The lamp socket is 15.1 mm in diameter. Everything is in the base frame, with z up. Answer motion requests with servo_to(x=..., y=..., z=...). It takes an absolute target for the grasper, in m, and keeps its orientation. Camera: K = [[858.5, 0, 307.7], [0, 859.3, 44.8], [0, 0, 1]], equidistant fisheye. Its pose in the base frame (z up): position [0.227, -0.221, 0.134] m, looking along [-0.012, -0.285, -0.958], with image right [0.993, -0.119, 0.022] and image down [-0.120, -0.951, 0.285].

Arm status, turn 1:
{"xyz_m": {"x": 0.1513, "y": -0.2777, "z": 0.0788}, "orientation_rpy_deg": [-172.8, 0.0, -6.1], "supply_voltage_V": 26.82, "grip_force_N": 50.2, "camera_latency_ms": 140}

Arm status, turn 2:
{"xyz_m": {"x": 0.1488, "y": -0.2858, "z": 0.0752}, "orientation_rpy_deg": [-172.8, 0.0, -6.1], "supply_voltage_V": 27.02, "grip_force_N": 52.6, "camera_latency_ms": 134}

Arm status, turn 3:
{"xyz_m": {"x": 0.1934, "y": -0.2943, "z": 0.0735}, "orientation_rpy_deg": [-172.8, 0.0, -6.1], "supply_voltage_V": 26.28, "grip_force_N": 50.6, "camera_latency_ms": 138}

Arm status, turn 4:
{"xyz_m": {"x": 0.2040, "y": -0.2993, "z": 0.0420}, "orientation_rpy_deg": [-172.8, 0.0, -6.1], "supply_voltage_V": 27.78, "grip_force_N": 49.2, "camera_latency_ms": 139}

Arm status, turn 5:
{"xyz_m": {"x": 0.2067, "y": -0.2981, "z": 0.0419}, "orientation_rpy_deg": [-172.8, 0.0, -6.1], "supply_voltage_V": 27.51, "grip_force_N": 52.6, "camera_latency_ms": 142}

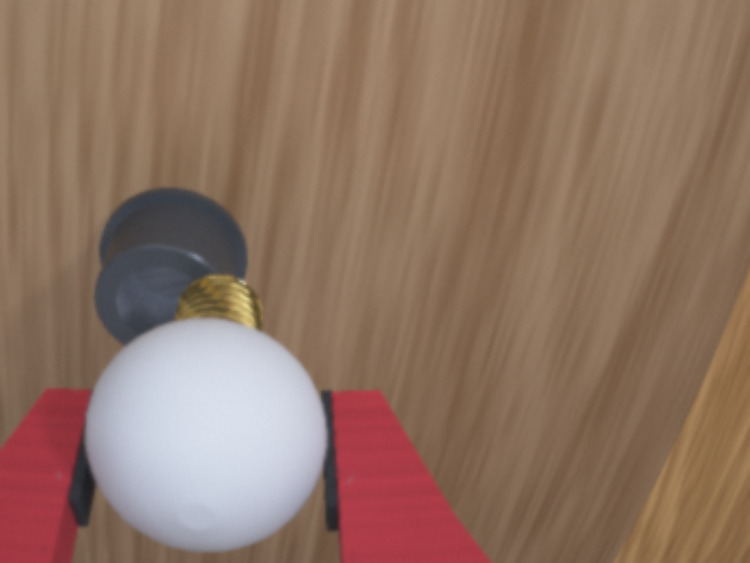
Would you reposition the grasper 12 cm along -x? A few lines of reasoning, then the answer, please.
Now at {"x": 0.2067, "y": -0.2981, "z": 0.0419}
Move by {"x": -0.1200, "y": 0.0000, "z": 0.0000}
x: 0.2067 - 0.1200 = 0.0867
y: -0.2981 + 0.0000 = -0.2981
z: 0.0419 + 0.0000 = 0.0419
Answer: servo_to(x=0.0867, y=-0.2981, z=0.0419)
